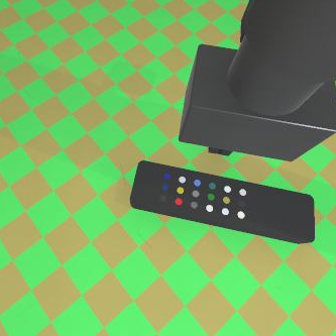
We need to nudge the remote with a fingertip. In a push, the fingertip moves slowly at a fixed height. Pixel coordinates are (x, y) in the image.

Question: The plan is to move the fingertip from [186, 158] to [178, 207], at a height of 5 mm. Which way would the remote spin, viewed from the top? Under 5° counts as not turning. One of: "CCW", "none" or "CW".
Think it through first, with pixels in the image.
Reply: In the image, it goes mostly down.
The center of mass is at [219, 201].
The push's line passes left of the center of mass.
Pushing down, left of the center of mass, turns it counterclockwise.
Answer: CCW
